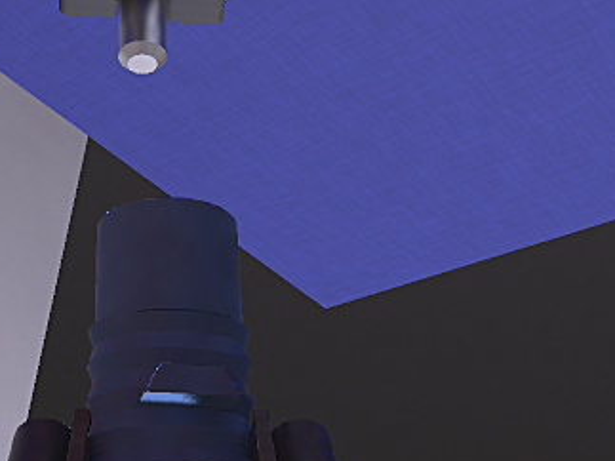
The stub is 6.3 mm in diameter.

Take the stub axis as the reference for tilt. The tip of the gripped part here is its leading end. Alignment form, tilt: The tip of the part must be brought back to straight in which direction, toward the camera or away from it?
The tip must be brought back 7° away from the camera.
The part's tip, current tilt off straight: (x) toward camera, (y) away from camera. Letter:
x
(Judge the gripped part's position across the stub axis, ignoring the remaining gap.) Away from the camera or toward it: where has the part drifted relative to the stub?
Toward it
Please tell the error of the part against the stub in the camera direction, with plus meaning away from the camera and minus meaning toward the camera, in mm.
-2.7 mm
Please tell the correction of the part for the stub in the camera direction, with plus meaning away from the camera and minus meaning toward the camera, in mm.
+2.7 mm
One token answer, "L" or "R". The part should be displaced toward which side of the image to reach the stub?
L
